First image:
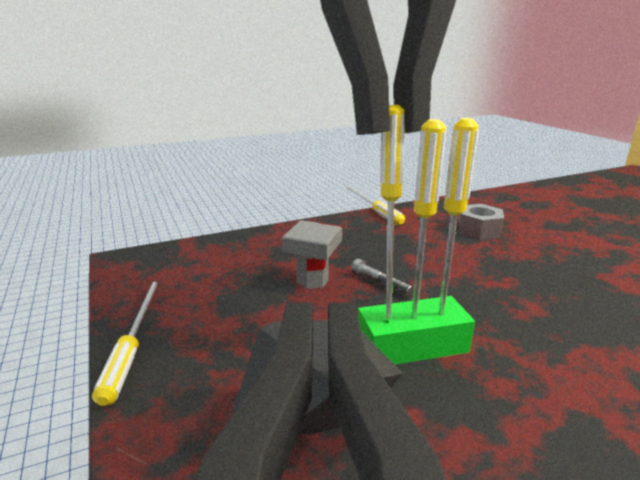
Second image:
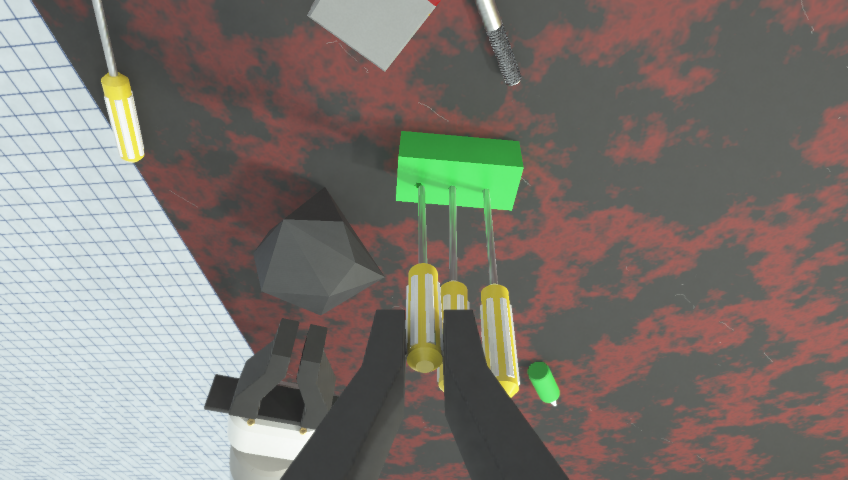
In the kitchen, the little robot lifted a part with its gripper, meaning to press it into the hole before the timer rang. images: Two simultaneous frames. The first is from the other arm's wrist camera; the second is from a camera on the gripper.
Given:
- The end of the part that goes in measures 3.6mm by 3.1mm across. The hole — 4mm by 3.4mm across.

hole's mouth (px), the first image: (385, 321)
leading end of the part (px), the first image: (388, 317)
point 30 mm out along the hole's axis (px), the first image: (389, 276)
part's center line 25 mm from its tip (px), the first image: (389, 276)
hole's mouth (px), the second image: (418, 185)
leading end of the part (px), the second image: (421, 188)
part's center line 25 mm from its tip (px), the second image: (422, 213)
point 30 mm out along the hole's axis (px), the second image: (416, 225)
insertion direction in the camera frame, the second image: [0.03, -0.71, 0.70]
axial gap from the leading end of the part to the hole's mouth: 2.2 mm
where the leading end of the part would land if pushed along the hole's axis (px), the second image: (421, 185)
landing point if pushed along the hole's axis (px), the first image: (388, 320)
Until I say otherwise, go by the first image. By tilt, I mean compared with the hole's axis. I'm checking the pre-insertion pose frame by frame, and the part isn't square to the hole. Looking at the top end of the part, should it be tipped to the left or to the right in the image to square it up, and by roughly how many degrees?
To the right, about 2.9°
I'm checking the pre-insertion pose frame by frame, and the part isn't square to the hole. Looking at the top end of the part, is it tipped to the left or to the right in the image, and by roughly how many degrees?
To the left, about 2.9°
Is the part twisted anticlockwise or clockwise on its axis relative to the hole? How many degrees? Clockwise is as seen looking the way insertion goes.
Hard to tell from this view: probably between 16.0° clockwise and 25.0° anticlockwise. I'd look again from closer, or from another side.
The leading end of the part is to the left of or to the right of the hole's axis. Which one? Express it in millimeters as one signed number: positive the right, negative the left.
+1.3
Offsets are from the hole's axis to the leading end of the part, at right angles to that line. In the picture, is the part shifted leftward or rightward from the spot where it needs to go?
It's shifted rightward.
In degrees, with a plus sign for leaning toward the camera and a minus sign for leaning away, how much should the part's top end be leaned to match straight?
+10.8°
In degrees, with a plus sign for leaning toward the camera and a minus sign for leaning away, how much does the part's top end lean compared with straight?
-10.8°
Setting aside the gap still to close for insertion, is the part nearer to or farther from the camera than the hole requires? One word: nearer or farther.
farther
